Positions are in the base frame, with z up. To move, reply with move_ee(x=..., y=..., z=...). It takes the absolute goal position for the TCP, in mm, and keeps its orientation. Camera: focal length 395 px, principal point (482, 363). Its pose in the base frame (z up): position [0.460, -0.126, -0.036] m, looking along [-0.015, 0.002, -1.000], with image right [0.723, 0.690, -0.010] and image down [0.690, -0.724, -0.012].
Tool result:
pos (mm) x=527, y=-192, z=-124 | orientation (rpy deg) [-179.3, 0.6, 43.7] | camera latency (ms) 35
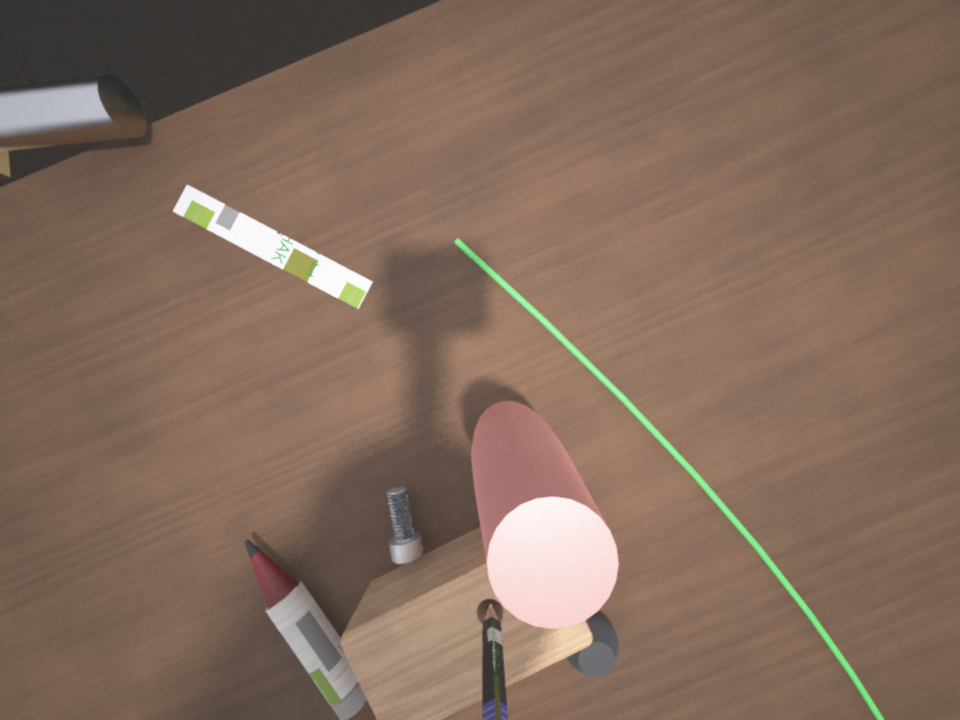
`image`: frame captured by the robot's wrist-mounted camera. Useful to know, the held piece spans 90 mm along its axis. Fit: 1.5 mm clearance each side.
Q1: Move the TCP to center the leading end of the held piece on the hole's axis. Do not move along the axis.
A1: move_ee(x=530, y=-195, z=-124)
